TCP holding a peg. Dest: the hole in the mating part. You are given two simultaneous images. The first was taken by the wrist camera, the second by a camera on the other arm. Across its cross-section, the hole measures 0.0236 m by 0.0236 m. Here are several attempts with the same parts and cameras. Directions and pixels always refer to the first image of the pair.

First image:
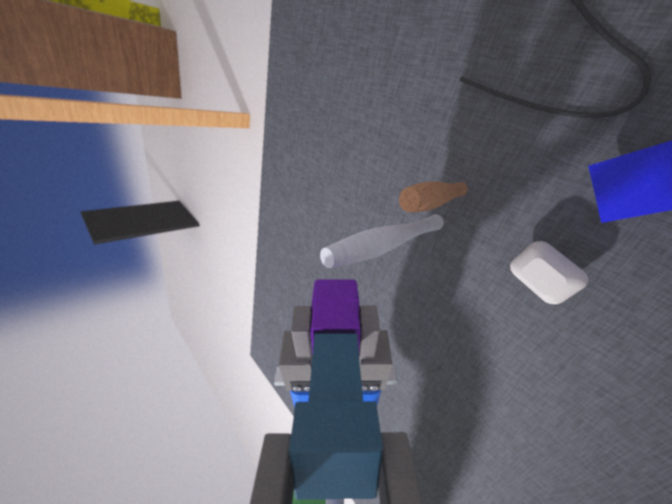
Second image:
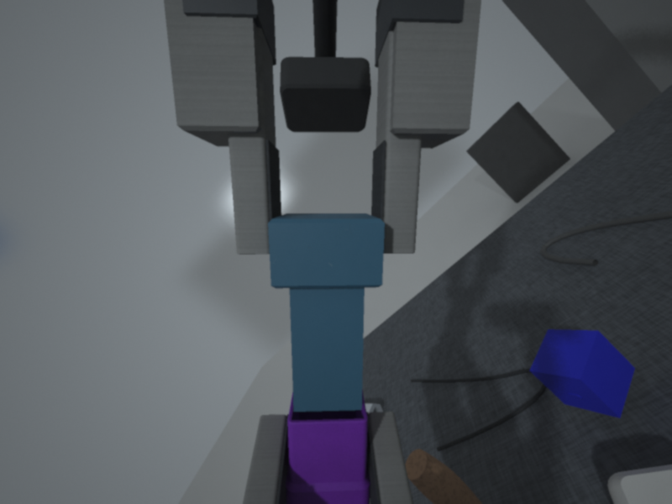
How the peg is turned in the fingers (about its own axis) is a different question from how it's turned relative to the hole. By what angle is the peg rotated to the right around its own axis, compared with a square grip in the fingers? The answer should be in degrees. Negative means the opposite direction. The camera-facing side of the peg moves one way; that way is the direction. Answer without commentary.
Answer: 0
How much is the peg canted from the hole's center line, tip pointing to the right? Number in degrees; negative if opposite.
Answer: 0
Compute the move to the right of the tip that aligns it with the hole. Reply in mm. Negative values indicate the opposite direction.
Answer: 0
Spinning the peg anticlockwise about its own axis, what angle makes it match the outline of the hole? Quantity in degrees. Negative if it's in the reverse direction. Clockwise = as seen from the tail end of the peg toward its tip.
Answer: 0
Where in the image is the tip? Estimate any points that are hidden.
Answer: (335, 349)

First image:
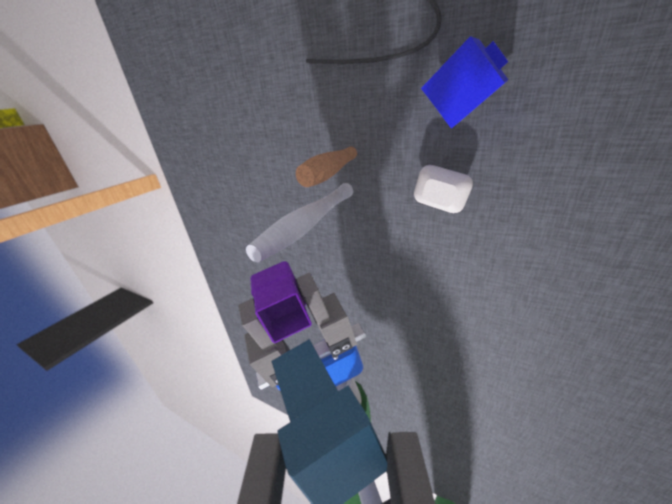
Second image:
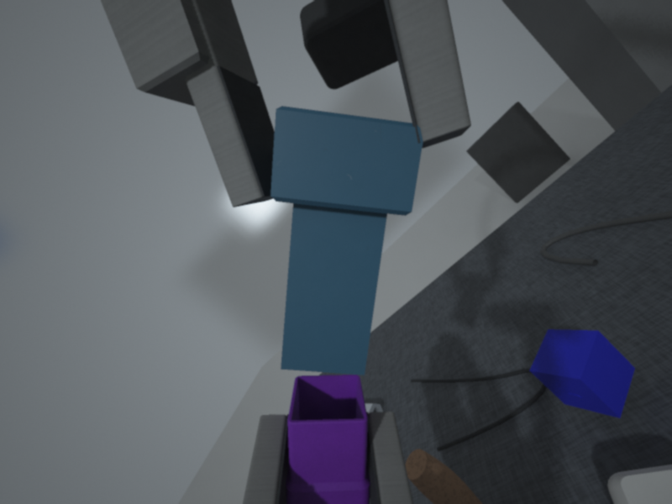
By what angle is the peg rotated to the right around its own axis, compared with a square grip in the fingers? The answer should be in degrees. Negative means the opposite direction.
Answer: -21
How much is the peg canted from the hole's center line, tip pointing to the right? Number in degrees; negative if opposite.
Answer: -6
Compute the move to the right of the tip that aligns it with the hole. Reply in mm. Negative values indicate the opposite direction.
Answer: -1
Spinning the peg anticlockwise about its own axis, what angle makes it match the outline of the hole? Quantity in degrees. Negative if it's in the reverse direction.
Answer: 0
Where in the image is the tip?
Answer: (298, 364)

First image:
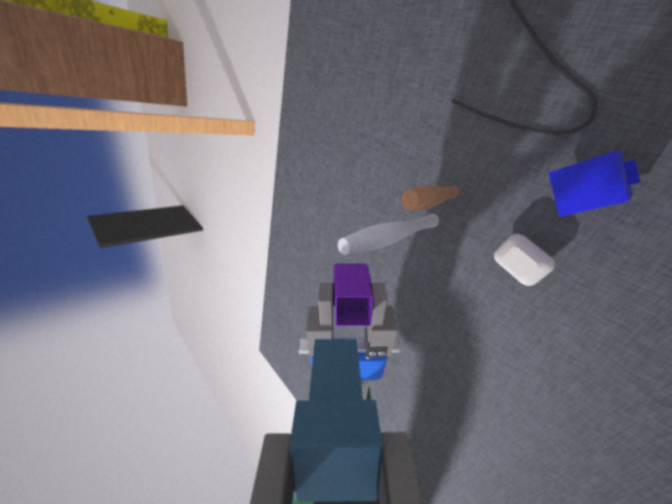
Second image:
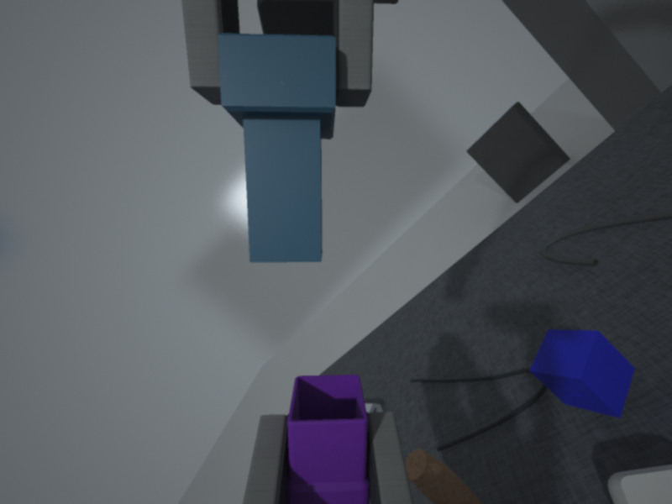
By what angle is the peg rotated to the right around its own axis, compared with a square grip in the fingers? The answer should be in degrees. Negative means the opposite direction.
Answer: 0
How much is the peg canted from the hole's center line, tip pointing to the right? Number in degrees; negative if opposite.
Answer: 0
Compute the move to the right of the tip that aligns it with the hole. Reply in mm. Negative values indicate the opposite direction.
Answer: 12
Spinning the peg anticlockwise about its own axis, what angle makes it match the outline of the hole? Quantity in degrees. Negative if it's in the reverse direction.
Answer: 0
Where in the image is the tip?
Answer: (335, 355)
